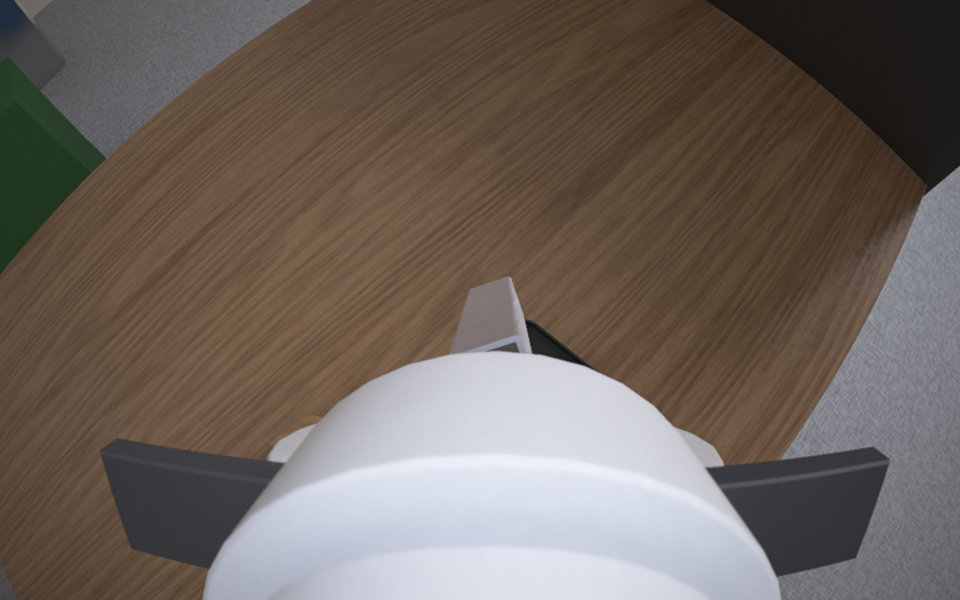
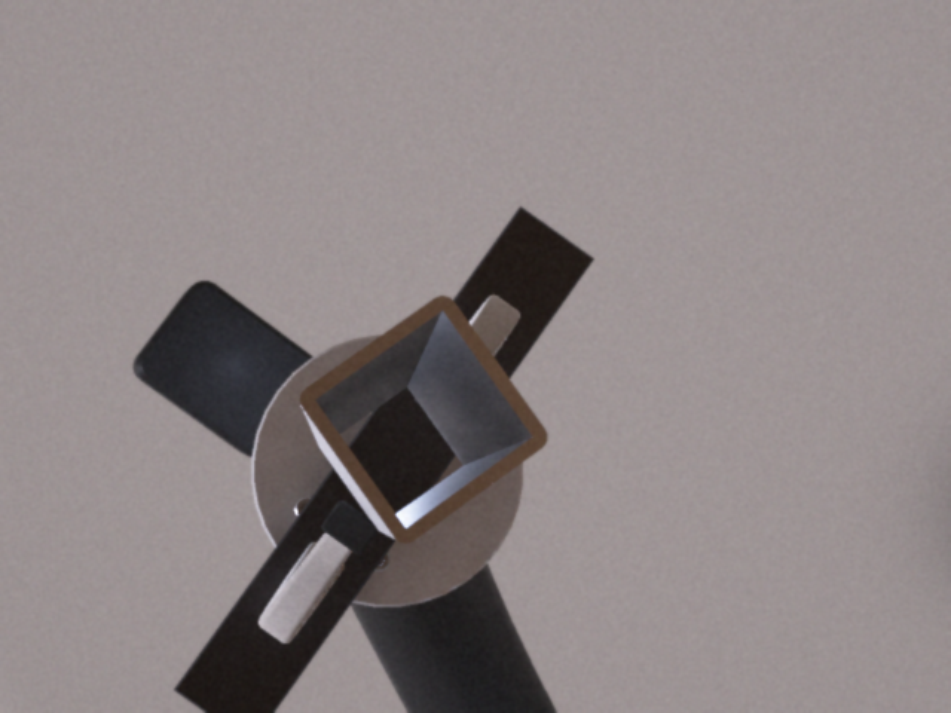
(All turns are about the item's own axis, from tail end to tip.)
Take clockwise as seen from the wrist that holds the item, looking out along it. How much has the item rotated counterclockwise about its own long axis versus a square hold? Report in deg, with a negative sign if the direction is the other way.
19
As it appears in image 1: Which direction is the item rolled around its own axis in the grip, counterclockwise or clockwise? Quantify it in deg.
19° counterclockwise
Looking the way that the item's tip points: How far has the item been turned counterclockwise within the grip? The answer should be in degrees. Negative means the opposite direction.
19
